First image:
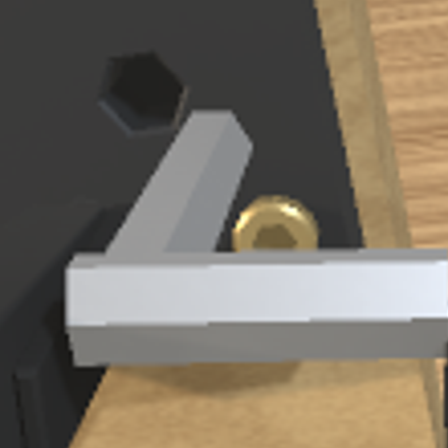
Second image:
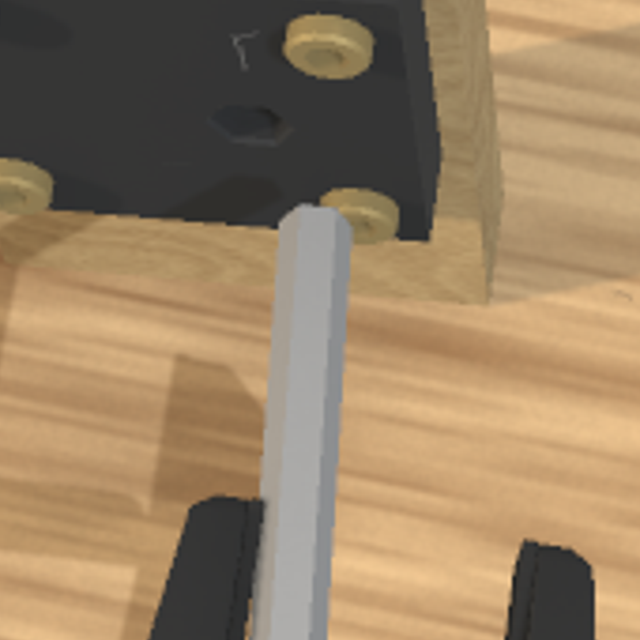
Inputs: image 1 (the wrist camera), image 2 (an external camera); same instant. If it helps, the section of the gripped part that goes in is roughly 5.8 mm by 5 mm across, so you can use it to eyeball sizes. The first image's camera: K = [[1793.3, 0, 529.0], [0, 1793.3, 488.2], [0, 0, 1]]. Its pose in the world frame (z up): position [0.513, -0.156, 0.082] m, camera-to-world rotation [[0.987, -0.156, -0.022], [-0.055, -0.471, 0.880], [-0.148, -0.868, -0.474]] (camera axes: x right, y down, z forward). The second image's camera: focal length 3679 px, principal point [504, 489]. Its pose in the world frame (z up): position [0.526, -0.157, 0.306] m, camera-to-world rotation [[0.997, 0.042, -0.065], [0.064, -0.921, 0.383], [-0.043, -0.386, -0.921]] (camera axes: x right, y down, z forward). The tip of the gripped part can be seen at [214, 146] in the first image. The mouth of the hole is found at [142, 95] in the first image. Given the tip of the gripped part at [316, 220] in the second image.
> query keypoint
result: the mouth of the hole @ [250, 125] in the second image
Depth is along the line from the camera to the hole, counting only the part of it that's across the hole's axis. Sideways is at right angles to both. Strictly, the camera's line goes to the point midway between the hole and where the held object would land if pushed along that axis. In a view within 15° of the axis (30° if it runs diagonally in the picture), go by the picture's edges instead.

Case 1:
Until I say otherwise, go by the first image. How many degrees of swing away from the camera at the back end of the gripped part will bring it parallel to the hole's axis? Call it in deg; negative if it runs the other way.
9
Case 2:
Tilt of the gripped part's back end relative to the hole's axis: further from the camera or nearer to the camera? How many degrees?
9 degrees nearer
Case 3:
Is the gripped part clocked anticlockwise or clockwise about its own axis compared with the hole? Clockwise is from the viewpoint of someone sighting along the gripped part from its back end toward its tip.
clockwise
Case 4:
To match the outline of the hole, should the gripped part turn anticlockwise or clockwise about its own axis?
anticlockwise
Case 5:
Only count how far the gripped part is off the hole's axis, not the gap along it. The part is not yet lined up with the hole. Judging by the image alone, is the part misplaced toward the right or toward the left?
Toward the right
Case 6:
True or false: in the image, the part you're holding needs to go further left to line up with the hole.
True
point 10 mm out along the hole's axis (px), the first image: [116, 134]
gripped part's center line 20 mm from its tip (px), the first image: [186, 202]
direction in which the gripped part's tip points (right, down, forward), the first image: [-0.07, -0.36, 0.93]
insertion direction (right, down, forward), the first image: [0.00, -0.48, 0.88]
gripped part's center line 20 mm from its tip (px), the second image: [301, 437]
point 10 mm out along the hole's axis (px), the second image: [231, 237]
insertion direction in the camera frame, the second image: [0.12, -0.92, 0.38]
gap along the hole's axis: 0.0064 m
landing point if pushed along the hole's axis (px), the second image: [327, 149]
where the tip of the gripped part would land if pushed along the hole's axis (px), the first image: [226, 120]
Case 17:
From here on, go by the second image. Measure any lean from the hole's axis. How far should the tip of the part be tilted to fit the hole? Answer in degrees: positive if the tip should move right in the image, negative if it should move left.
+4°
